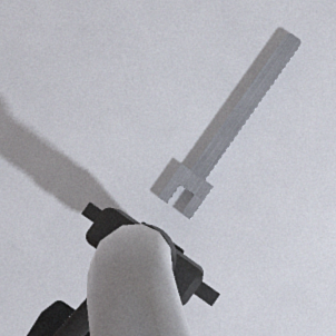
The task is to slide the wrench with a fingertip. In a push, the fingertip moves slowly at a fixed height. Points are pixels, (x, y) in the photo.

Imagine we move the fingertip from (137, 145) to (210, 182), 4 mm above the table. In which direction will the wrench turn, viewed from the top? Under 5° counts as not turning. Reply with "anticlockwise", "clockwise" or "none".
anticlockwise
